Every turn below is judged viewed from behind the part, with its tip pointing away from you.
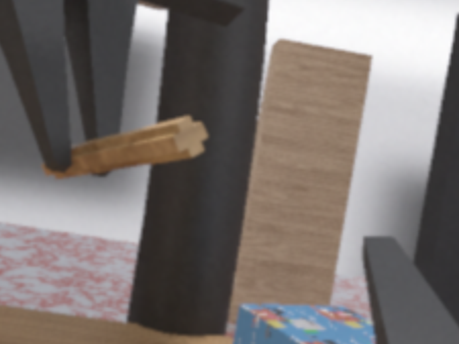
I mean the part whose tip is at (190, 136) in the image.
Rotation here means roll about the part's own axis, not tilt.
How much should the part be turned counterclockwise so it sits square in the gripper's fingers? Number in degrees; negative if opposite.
31
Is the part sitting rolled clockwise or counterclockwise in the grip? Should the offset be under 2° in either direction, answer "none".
clockwise
